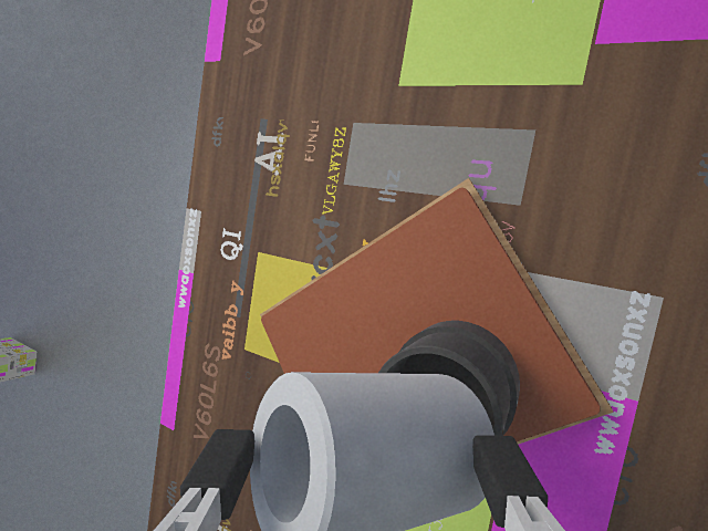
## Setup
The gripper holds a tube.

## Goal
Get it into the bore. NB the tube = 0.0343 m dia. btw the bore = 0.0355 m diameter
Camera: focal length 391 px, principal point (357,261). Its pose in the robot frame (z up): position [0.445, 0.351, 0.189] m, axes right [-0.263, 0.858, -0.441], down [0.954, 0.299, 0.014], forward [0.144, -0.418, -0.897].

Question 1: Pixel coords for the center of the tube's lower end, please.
(441,439)

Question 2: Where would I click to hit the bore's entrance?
(431,412)

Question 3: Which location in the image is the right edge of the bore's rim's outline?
(494,424)

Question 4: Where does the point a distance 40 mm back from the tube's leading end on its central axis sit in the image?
(316,456)

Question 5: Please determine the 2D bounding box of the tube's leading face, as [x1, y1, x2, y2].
[397, 374, 496, 512]

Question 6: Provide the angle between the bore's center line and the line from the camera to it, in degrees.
26 deg

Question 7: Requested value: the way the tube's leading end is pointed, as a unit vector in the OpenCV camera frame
[0.79, 0.18, 0.59]

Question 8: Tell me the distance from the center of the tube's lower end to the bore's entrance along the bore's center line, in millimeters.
8.5 mm

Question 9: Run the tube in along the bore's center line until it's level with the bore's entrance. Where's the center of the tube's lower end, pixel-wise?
(448,427)

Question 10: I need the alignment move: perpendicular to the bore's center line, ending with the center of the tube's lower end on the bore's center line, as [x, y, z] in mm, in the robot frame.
[-1.7, -5.7, 0.0]

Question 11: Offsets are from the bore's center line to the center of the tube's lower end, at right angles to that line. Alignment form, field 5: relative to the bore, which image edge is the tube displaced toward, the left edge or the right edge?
Right edge

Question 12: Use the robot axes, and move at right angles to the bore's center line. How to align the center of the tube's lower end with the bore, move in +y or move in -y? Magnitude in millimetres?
-y, 5.7 mm

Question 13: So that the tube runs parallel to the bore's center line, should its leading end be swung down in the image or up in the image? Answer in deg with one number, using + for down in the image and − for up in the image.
-11

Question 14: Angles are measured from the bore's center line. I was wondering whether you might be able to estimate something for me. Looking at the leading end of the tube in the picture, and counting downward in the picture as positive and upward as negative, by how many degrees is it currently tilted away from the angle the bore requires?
+11°

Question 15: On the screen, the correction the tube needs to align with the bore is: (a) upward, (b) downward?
(a) upward

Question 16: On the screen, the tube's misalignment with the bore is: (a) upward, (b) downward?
(b) downward

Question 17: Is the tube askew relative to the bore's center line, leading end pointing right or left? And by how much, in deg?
Right, 27 deg

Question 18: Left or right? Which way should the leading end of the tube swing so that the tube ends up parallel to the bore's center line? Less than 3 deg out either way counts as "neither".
Left

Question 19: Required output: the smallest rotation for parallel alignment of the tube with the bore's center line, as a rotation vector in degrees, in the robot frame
[-29, 3, 0]
